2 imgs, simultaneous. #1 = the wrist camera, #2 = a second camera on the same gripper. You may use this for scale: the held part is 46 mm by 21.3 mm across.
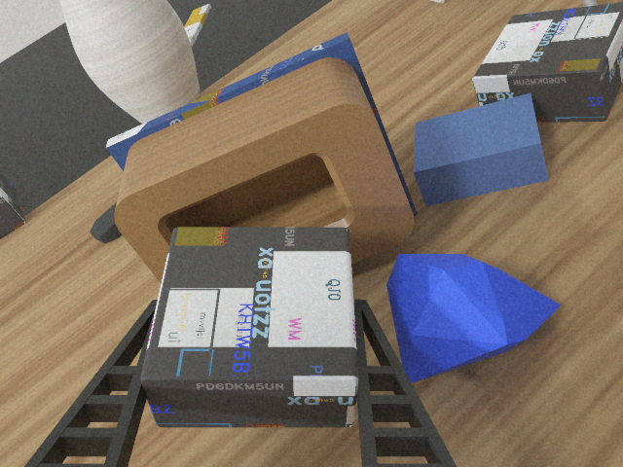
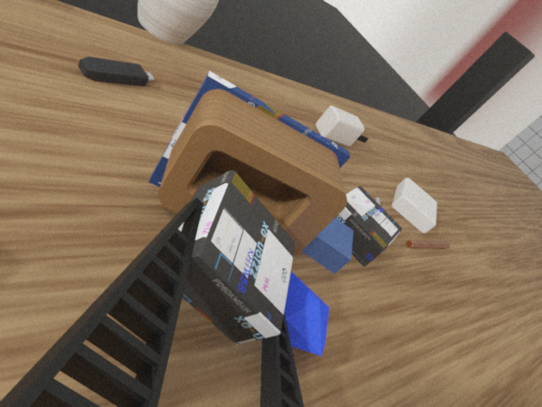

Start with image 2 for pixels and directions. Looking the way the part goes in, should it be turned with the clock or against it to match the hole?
Against it

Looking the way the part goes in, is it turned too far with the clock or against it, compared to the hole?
With it

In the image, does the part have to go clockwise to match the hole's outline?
No.

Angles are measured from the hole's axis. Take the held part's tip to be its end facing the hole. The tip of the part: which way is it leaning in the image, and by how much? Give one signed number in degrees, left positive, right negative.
-10°

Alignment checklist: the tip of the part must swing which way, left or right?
left

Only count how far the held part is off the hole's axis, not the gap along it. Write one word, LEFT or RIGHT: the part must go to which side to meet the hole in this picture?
RIGHT

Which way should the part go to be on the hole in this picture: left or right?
right

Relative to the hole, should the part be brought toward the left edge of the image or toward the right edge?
It should be brought toward the right edge.

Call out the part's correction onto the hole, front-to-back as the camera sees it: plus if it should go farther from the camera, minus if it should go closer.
-1.6 mm
